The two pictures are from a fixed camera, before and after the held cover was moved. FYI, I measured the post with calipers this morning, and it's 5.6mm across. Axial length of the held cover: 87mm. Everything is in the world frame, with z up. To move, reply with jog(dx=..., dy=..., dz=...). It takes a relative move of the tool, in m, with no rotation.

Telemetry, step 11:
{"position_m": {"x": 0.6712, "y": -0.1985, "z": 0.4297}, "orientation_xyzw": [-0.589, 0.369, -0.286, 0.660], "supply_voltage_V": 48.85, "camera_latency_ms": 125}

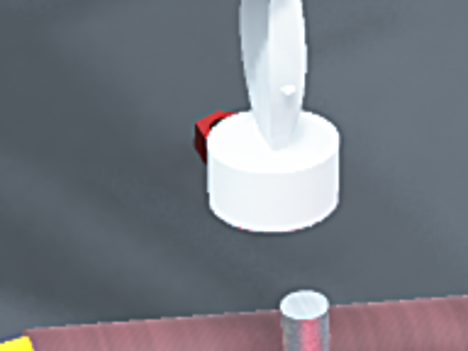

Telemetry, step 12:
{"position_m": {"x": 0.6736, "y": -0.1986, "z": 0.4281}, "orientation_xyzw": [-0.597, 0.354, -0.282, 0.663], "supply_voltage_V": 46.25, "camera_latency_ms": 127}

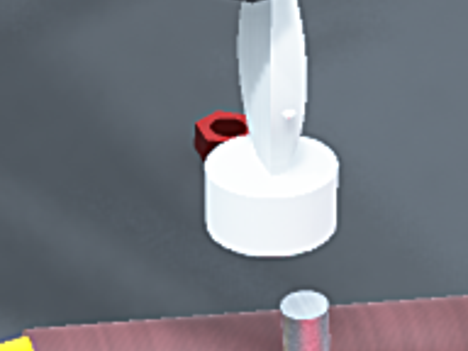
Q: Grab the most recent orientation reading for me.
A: [-0.597, 0.354, -0.282, 0.663]
